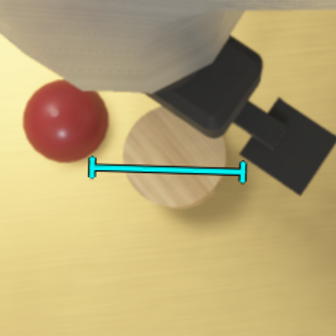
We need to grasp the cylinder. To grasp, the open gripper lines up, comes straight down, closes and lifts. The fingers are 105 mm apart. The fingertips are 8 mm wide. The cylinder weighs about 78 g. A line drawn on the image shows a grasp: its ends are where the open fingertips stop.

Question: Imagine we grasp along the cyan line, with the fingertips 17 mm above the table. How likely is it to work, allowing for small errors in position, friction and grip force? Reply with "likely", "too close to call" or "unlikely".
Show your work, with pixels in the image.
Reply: Open fingertips: (92, 167) and (242, 172)
Way in: clear.
The fingers overlap it by 18 mm from their tips.
Width at the pads: 67 mm
Once gripped, the pads press on it about 5° from head-on.
Weight: about 78 g
Center of mass: (176, 158), 8 mm horizontally from the middle of where it's gripped
The pads can hold that.
Answer: likely
